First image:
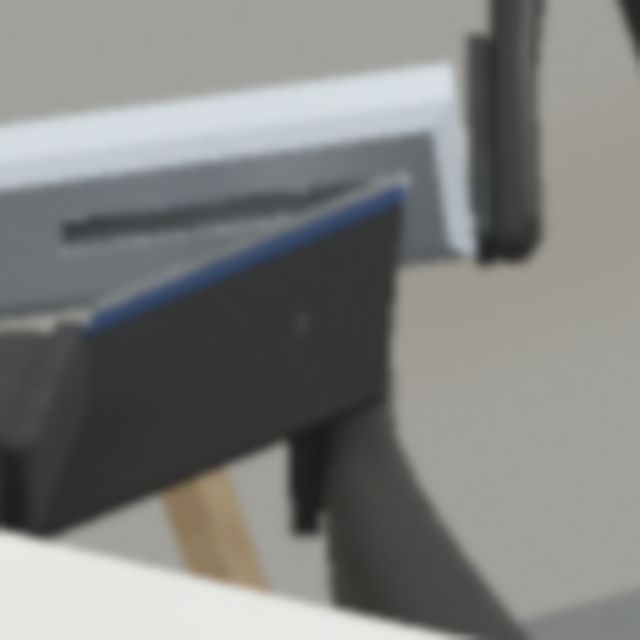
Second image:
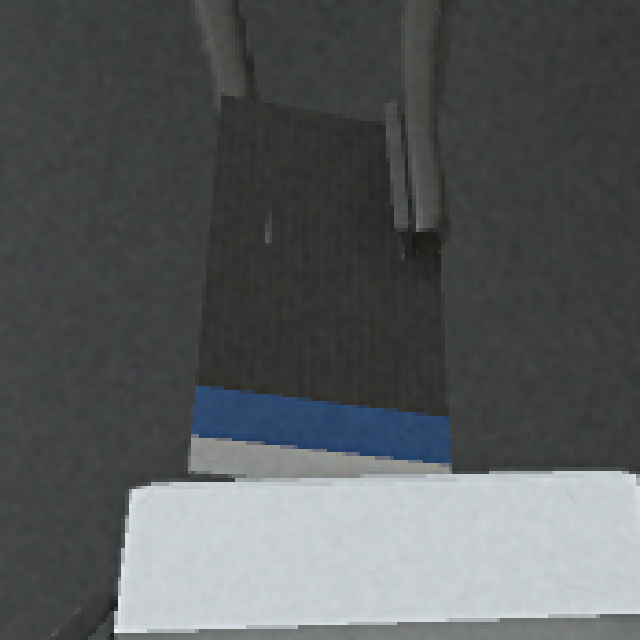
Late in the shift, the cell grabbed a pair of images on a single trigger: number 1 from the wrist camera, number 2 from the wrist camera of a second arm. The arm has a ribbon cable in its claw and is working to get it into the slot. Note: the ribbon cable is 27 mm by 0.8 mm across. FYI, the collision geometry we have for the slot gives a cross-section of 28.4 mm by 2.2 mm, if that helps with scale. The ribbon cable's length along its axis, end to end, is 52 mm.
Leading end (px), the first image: (253, 239)
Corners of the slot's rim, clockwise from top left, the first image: (59, 223), (399, 177), (403, 202), (63, 249)
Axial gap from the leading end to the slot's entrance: 2.8 mm
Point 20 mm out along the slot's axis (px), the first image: (203, 290)
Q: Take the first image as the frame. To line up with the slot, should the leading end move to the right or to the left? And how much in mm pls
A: Left, 2.4 mm
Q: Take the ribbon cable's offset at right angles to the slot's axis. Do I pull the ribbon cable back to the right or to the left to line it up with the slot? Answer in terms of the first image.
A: left
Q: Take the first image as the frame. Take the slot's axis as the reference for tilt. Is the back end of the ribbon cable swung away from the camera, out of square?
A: No
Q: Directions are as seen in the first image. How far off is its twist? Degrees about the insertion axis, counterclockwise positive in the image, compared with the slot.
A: +15.3
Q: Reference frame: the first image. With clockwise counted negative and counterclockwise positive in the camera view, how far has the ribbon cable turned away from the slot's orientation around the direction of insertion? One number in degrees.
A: +15.3°
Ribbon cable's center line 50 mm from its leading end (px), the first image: (166, 473)
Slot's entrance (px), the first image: (230, 213)
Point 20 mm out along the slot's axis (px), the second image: (342, 341)
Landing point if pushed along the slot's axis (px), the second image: (323, 511)
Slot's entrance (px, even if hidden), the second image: (341, 502)
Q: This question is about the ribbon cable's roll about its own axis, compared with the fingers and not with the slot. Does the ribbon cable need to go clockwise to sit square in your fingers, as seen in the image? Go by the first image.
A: Yes
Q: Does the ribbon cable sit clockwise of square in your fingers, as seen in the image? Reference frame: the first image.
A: No
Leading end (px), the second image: (323, 487)
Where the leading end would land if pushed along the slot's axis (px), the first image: (256, 229)
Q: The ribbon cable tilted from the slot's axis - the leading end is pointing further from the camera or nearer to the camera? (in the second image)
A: Further
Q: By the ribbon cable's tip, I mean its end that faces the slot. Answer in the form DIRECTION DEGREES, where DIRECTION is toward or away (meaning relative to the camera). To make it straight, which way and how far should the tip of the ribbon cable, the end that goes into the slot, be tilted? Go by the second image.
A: toward 1.8
